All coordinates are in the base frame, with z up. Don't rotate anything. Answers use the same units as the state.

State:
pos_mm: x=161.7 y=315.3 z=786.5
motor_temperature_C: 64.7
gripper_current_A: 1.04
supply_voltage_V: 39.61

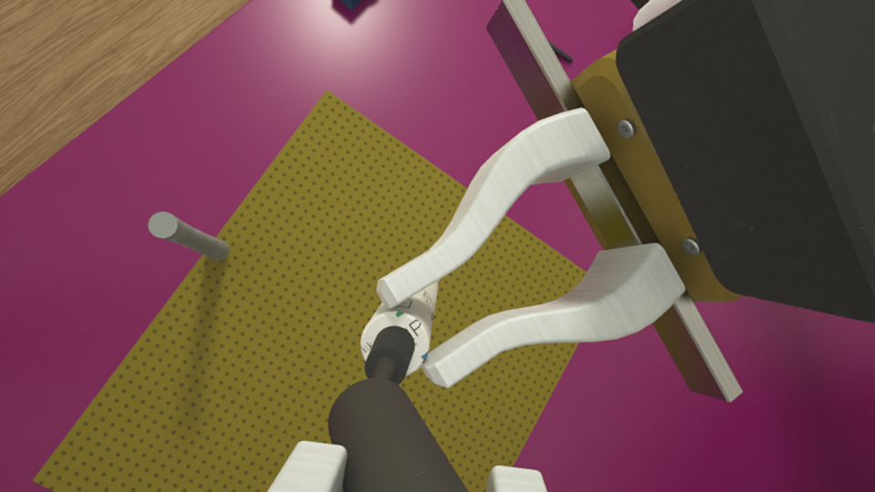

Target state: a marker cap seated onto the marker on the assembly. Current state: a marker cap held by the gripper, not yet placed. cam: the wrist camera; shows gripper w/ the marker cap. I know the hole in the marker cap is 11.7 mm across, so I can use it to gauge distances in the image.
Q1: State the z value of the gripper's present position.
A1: 786.5 mm

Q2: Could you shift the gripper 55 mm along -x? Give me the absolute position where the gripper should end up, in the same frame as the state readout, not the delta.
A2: x=106.7 y=315.3 z=786.5

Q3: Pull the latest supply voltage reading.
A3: 39.61 V
